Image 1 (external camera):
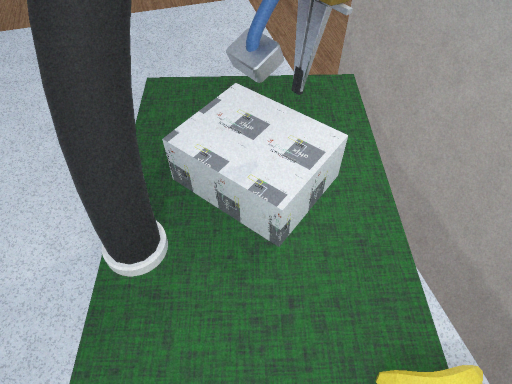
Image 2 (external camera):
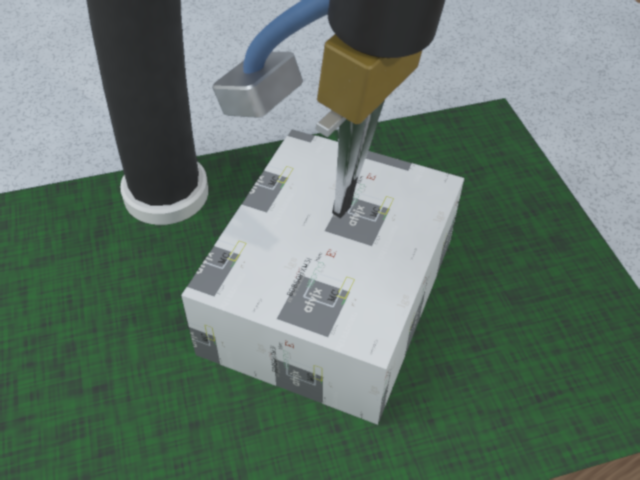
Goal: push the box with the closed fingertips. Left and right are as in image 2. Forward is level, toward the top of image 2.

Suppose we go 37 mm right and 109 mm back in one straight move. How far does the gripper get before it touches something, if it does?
All the way
